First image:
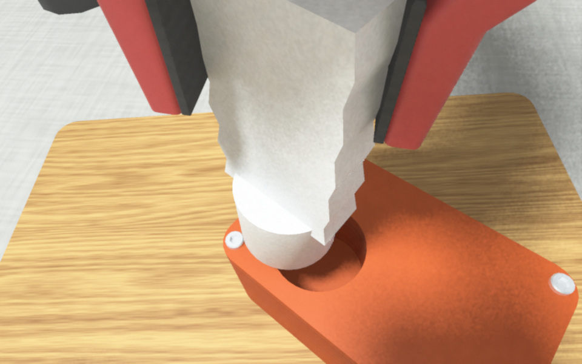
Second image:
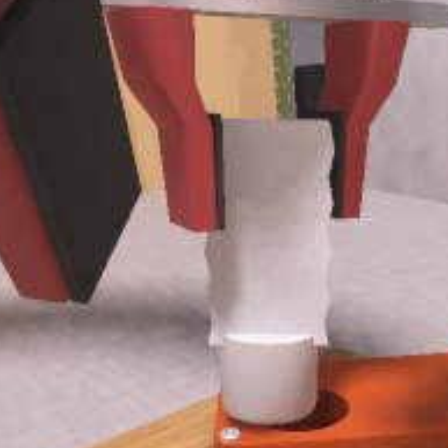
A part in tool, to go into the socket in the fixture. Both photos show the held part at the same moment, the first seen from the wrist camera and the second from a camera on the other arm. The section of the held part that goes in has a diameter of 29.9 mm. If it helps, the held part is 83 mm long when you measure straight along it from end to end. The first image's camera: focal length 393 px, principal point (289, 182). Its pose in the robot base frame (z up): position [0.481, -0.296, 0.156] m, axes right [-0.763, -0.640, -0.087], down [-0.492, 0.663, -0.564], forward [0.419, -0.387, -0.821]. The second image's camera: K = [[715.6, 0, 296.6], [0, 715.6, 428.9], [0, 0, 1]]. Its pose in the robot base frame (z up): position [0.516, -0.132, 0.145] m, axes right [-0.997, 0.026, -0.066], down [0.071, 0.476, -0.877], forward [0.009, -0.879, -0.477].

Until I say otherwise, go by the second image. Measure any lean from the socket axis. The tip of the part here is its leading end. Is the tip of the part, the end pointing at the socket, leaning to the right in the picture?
No
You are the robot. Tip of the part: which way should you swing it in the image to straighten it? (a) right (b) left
a
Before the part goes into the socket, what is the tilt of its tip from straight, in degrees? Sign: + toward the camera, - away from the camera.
+2.3°
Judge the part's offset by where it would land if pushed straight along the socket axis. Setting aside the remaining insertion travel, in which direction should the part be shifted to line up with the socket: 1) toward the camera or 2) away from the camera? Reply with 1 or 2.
2
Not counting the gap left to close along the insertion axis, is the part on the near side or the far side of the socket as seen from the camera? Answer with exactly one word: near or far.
near
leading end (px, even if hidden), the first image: (288, 226)
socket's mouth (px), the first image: (318, 245)
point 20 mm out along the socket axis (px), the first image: (317, 214)
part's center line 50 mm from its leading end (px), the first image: (288, 121)
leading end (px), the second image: (269, 404)
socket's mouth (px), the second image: (302, 409)
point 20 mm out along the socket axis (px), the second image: (298, 351)
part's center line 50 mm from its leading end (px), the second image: (268, 245)
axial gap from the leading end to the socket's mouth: 3 mm
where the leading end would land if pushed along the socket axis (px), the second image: (270, 414)
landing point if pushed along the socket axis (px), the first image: (289, 231)
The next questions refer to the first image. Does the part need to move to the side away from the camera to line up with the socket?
No
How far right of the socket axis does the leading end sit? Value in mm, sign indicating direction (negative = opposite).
-9
